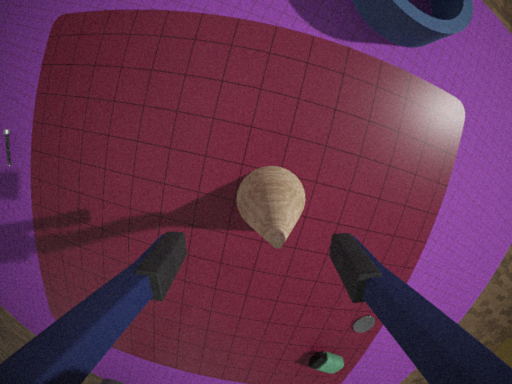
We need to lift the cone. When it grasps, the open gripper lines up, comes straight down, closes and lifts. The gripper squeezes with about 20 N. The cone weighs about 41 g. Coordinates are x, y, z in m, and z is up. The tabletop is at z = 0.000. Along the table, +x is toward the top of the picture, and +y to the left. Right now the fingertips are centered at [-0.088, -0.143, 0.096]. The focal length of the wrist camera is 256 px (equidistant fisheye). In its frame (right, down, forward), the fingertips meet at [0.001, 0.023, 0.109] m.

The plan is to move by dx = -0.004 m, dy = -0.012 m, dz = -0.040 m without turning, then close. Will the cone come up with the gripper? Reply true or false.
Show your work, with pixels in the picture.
Open fingertips: [224, 221] and [332, 221]
Their height above the table: 0.056 m
Way in: clear.
The fingers overlap it by 0.023 m from their tips.
Width at the pads: 0.018 m
Once gripped, the pads press on it about 20° from head-on.
Weight: about 41 g
Center of mass: [272, 208], 0.004 m horizontally from the middle of where it's gripped
The pads can hold that.
Answer: true

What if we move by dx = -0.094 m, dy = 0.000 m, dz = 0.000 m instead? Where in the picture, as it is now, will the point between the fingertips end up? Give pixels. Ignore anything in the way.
[257, 373]

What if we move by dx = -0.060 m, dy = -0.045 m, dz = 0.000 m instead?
[337, 336]
